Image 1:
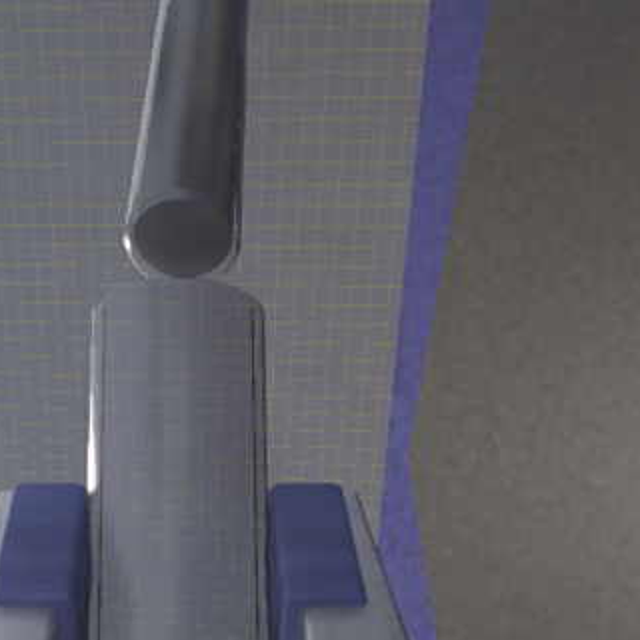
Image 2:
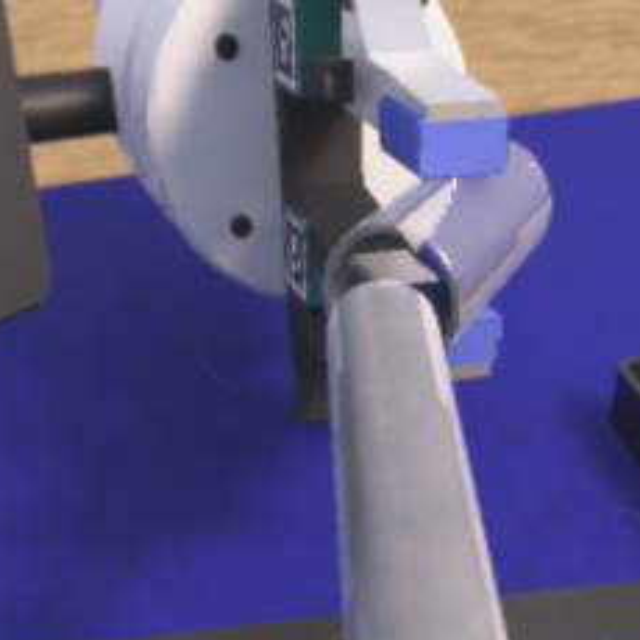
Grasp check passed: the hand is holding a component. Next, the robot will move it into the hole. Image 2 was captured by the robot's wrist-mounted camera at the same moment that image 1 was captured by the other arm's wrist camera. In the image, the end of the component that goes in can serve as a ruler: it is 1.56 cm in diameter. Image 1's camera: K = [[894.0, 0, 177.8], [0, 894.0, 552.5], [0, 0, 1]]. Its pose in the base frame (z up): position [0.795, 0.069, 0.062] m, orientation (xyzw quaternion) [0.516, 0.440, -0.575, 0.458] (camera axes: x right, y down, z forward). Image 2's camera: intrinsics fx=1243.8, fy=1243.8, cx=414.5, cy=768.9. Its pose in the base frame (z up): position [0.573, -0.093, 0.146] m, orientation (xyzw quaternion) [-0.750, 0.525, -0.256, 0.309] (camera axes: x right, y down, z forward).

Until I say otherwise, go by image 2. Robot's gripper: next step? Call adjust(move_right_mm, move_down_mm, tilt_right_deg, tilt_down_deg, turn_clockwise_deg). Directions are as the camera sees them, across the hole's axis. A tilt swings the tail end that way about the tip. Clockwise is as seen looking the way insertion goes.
adjust(-2.9, -0.5, -23, -4, 0)
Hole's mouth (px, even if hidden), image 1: (178, 316)
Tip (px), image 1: (182, 245)
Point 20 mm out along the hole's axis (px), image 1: (178, 174)
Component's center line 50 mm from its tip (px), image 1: (201, 50)
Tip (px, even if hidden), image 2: (382, 332)
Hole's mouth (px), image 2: (389, 300)
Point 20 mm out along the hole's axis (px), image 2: (340, 347)
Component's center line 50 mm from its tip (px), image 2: (408, 523)
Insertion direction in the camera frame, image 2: [0.31, -0.59, 0.74]
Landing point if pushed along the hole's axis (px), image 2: (408, 306)
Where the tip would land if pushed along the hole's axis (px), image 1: (182, 326)
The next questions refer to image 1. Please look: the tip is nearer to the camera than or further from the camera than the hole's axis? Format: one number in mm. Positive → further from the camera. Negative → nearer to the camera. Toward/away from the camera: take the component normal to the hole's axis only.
2.9
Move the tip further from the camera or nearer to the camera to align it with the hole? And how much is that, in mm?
Nearer, 2.9 mm
